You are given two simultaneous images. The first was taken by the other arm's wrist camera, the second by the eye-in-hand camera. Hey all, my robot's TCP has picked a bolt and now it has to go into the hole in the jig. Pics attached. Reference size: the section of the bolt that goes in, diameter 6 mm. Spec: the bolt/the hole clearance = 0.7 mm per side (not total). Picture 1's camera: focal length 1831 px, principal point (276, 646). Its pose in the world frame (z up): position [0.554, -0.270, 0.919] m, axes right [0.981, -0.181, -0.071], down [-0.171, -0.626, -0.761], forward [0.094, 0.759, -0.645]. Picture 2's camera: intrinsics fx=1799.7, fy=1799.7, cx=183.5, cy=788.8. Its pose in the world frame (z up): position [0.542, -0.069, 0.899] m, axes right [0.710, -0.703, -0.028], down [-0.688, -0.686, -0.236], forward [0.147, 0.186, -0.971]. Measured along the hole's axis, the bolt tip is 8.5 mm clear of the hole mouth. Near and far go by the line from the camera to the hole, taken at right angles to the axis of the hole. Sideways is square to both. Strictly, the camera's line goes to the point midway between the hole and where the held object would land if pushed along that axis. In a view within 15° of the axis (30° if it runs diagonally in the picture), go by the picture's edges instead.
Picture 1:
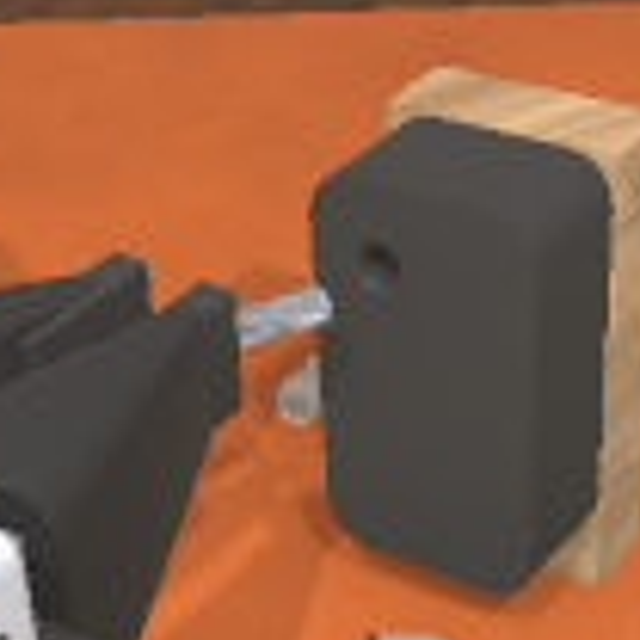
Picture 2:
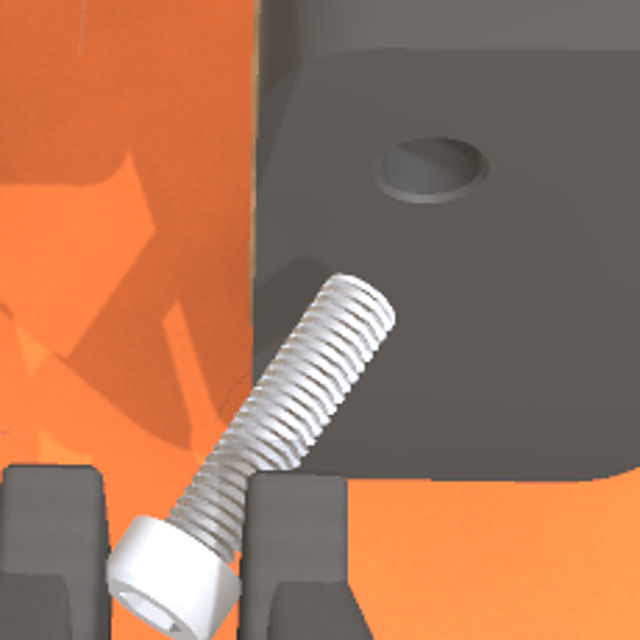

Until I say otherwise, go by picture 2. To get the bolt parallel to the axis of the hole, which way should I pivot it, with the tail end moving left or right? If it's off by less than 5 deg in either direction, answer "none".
right

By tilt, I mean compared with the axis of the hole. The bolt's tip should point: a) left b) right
a

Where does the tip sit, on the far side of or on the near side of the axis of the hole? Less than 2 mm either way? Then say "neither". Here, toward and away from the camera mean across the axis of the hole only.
far side

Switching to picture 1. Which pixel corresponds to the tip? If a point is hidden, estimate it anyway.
(323, 303)

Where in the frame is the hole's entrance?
(379, 267)

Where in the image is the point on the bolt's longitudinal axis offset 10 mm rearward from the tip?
(262, 322)

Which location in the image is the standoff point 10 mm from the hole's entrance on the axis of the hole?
(342, 297)

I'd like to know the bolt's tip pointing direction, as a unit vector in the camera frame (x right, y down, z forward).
[0.92, -0.33, 0.23]

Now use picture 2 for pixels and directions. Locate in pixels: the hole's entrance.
(430, 171)

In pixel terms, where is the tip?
(362, 299)

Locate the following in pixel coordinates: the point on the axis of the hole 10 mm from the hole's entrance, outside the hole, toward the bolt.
(431, 297)

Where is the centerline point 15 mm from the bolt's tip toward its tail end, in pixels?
(250, 464)

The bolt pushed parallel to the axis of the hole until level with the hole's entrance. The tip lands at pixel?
(363, 195)

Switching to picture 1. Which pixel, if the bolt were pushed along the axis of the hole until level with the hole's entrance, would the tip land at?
(354, 279)

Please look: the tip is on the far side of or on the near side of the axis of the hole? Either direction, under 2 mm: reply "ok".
far side

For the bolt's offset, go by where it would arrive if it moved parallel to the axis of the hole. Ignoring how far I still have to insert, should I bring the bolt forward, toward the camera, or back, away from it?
I should bring it forward.

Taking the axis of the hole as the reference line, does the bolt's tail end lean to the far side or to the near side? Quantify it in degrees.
25 deg to the far side

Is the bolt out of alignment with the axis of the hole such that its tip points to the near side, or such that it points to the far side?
near side
